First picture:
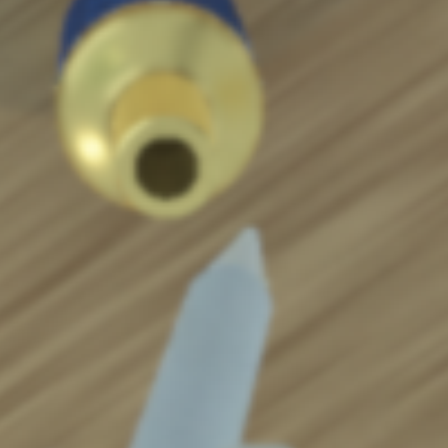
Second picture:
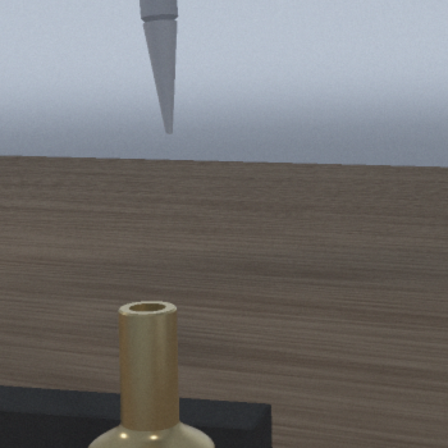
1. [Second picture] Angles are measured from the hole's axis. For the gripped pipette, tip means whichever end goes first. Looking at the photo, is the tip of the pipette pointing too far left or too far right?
It's pointing too far right.
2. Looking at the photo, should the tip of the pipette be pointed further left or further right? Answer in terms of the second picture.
It should be pointed further left.
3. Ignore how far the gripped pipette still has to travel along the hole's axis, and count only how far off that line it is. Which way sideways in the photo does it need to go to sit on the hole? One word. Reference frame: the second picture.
left
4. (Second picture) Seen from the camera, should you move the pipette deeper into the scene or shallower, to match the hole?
Deeper
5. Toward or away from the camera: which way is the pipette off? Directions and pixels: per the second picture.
Toward the camera
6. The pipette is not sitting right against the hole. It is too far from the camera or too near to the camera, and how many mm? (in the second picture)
Too near to the camera, by 5 mm.
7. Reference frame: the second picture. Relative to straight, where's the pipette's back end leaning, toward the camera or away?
It's leaning away from the camera.
